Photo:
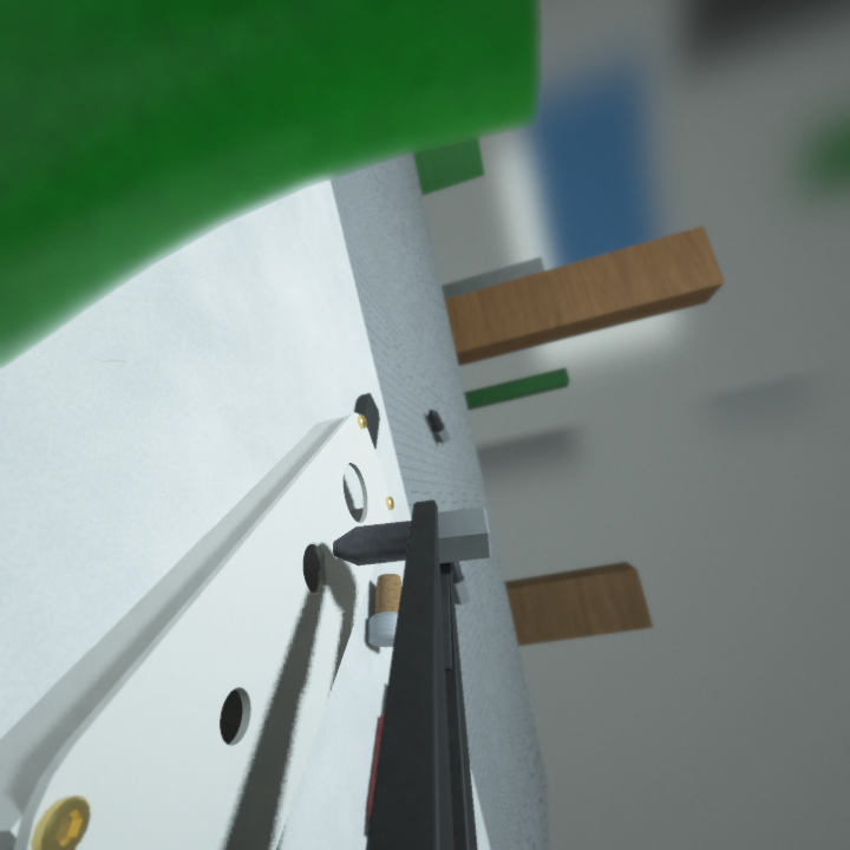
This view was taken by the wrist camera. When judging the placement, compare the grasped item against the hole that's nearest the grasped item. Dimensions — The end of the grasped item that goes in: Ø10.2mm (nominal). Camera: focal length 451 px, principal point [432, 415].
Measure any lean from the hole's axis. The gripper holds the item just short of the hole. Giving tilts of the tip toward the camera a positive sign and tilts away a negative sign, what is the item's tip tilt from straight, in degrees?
+11°
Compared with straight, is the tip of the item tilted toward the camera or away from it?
The tip is tilted 11° toward the camera.
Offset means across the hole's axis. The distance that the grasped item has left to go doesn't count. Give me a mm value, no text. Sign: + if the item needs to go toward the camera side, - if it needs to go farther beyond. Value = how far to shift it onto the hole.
1.7
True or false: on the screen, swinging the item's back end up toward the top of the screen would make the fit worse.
False
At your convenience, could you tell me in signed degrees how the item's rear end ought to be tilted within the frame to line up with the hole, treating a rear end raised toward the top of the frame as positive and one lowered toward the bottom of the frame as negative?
+4°
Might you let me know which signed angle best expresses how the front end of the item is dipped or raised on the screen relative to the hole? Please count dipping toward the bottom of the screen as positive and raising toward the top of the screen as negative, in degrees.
-4°
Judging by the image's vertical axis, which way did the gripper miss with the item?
Up
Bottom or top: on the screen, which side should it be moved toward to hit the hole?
bottom
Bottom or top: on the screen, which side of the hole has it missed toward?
top
